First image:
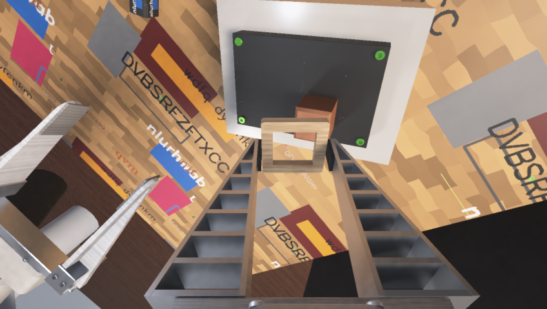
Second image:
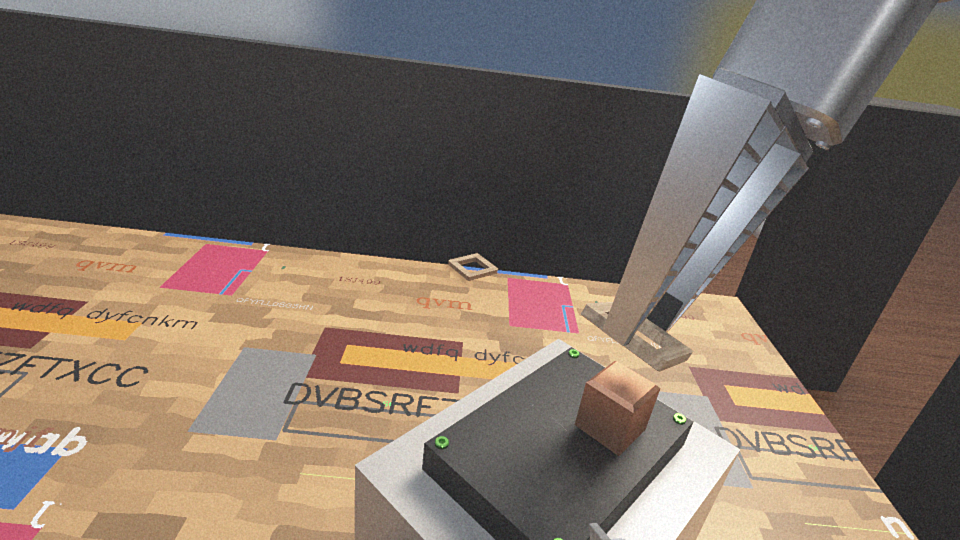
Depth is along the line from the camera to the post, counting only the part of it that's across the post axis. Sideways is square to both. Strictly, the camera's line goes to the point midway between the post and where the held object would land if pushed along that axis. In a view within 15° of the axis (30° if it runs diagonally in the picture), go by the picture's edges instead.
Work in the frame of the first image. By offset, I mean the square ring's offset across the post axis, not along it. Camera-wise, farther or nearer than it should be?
Farther

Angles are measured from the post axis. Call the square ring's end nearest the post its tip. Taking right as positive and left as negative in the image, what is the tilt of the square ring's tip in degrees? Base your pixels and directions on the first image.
-21°

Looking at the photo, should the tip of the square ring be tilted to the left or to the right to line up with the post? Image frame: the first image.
To the right.

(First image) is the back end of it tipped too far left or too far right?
right

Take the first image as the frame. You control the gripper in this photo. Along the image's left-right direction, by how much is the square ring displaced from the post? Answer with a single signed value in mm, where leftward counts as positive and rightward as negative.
+4.2 mm

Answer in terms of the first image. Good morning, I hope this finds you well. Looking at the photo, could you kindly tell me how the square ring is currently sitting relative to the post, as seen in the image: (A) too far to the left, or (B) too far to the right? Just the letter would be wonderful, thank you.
A

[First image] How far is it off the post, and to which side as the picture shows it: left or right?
4.2 mm to the left
